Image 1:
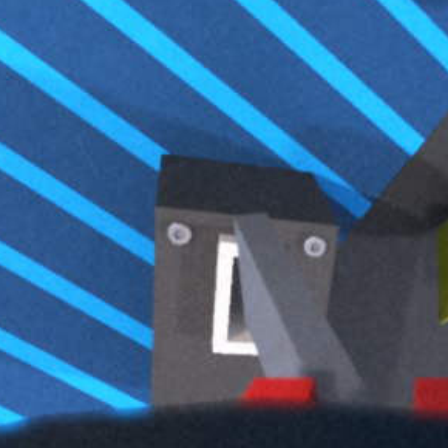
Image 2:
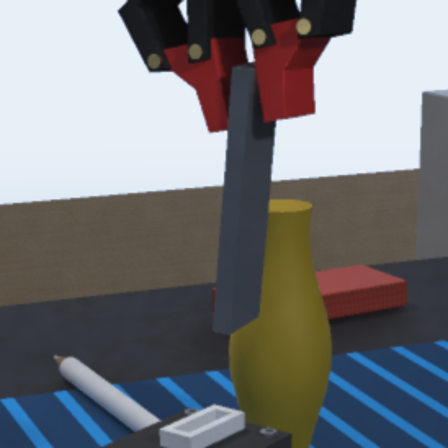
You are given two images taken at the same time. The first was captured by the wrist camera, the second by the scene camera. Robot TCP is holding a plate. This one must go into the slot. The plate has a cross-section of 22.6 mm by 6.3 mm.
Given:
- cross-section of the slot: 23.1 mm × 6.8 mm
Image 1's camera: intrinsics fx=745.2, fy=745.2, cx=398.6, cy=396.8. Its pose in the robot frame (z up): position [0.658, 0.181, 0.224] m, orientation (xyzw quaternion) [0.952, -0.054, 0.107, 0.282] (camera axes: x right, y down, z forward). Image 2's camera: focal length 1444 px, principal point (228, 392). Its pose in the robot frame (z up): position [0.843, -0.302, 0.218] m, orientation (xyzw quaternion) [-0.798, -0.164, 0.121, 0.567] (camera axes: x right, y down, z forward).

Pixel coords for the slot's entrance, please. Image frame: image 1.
(243, 301)

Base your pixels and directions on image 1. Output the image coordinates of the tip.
(254, 268)

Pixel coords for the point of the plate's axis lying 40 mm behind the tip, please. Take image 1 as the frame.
(299, 366)

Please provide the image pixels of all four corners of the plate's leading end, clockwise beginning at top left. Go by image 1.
(233, 215), (265, 212), (274, 316), (244, 320)

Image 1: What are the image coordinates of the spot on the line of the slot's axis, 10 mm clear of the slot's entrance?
(246, 319)

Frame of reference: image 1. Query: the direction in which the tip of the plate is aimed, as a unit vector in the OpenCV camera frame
[-0.33, -0.52, 0.79]

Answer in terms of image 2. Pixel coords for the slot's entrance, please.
(202, 420)

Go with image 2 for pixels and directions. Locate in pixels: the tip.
(236, 324)

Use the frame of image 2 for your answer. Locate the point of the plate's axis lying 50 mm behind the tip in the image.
(248, 177)

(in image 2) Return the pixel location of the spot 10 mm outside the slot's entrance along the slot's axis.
(202, 391)

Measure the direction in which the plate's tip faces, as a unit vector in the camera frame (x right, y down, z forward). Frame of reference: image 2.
[-0.08, 0.92, 0.38]

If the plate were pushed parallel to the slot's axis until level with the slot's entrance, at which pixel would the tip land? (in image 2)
(236, 403)

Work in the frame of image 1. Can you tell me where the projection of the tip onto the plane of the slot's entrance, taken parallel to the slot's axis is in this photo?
(245, 222)

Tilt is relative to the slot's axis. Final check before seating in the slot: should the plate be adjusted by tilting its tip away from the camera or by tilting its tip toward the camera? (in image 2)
It should be adjusted by tilting its tip 3° toward the camera.

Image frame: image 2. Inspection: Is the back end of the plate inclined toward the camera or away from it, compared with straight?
The back end is inclined 3° toward the camera.

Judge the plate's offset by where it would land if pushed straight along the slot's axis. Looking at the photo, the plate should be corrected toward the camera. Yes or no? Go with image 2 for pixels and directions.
Yes

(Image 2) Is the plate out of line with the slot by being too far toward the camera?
No

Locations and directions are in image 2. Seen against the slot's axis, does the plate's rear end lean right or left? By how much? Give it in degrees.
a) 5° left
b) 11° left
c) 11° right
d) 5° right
d

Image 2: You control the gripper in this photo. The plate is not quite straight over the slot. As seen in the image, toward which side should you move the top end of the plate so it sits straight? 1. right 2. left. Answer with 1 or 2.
2

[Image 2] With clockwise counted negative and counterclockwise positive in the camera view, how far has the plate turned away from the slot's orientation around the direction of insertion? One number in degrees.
+10°

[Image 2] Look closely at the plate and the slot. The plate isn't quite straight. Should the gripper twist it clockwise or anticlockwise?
clockwise

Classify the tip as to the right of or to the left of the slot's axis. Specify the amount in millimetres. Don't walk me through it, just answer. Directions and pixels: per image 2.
Right, 11.4 mm

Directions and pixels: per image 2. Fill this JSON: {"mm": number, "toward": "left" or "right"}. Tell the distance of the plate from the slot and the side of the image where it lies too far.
{"mm": 11.4, "toward": "right"}

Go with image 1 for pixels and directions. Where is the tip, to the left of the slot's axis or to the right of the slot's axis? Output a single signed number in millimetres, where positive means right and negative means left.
3.7

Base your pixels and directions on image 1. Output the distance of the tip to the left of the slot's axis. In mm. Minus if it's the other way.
-3.7
